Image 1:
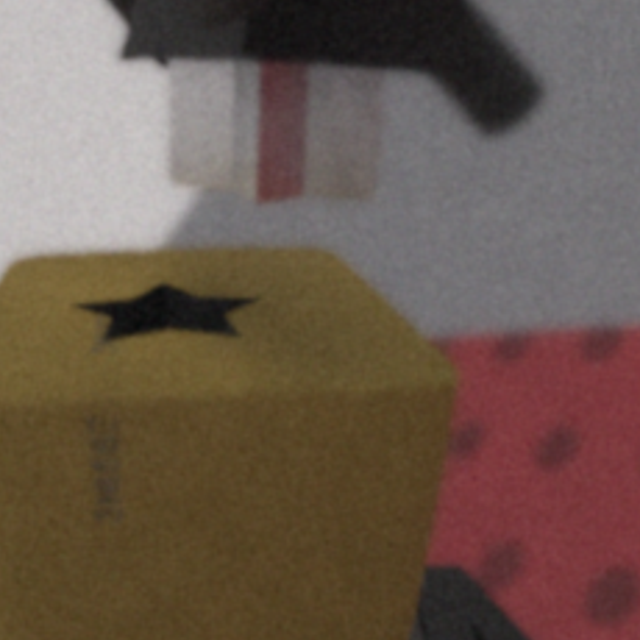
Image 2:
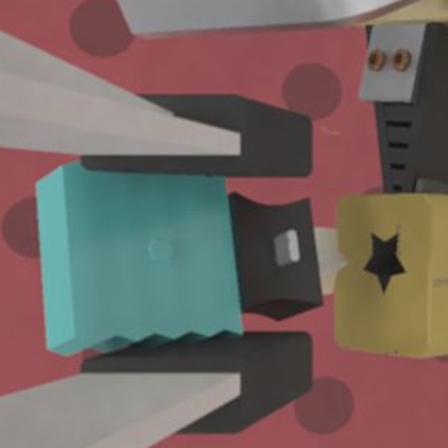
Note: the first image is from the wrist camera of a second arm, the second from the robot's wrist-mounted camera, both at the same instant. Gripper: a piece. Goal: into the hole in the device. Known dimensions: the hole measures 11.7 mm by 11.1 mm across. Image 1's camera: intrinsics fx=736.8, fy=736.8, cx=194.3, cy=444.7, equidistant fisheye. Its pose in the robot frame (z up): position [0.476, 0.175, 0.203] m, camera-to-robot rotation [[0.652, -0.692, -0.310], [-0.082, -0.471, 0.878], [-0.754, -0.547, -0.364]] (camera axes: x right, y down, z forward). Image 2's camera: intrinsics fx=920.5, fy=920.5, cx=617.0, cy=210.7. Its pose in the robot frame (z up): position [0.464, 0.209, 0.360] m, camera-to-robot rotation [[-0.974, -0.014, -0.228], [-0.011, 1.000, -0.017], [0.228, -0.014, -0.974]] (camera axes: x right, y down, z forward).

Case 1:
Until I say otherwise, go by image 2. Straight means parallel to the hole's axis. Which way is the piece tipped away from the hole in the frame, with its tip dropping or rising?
dropping
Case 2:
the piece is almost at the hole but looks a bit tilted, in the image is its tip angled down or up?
its tip is angled down.
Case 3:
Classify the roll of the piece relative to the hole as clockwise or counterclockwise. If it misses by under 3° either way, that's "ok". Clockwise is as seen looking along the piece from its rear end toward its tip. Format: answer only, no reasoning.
counterclockwise
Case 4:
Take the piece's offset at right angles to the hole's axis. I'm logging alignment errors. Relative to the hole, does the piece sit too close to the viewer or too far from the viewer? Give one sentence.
It sits too far from the viewer.
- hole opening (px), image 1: [167, 310]
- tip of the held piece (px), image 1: [275, 186]
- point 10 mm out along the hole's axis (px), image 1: [164, 135]
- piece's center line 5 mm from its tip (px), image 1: [278, 98]
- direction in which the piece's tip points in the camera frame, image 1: [-0.01, 0.87, 0.50]
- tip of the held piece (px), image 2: [329, 260]
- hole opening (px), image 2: [384, 260]
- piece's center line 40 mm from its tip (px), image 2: [85, 257]
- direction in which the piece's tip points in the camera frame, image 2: [0.59, 0.05, 0.80]
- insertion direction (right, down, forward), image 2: [0.58, 0.02, 0.81]
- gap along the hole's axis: 7.1 mm
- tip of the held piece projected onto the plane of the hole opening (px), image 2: [362, 259]
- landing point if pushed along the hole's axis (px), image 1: [271, 307]
